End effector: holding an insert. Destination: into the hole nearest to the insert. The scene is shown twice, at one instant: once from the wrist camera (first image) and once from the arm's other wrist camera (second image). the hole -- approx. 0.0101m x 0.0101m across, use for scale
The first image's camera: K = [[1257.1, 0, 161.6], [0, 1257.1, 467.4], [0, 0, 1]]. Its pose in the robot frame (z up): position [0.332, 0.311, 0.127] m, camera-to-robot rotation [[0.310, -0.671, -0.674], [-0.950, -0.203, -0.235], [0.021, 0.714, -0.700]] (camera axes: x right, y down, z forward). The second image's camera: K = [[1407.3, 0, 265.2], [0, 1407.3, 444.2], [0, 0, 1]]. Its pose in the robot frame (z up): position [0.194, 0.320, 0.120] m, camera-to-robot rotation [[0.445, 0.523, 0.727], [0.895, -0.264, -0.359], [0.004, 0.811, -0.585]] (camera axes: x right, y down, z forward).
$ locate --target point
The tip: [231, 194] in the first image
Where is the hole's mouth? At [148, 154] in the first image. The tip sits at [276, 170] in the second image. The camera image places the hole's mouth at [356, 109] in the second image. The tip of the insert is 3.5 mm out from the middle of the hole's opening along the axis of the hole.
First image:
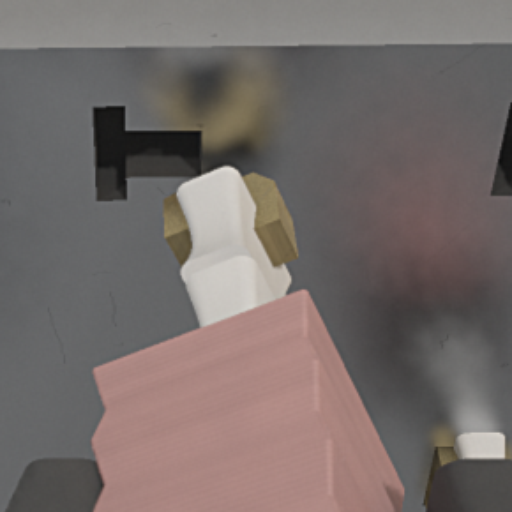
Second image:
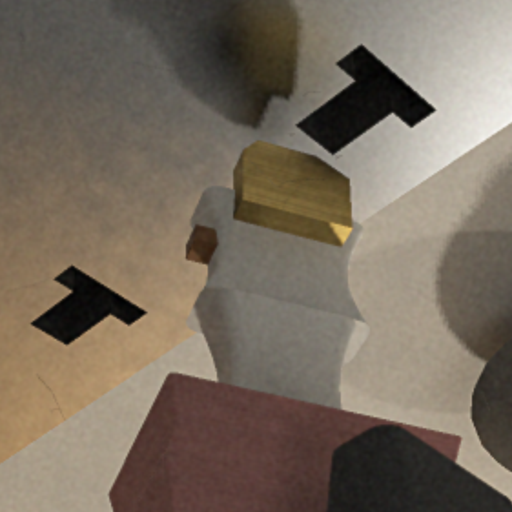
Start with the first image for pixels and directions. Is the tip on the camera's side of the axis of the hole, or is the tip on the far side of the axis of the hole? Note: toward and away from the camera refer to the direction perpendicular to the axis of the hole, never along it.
Far side

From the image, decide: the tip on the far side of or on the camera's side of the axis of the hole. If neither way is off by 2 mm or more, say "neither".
Far side

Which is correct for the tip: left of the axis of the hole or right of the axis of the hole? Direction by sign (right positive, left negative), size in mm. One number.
7.5

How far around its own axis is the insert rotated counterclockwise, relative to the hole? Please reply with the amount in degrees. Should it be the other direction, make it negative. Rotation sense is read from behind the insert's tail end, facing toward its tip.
25

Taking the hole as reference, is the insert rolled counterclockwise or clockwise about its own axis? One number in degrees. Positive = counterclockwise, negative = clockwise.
25
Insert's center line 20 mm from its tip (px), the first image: [245, 331]
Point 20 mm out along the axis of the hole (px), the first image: [151, 284]
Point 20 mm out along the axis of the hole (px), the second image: [366, 278]
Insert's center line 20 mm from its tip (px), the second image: [278, 343]
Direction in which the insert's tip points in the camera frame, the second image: [0.00, -0.81, 0.59]
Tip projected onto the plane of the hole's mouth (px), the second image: [276, 142]
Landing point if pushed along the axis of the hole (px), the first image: [228, 174]
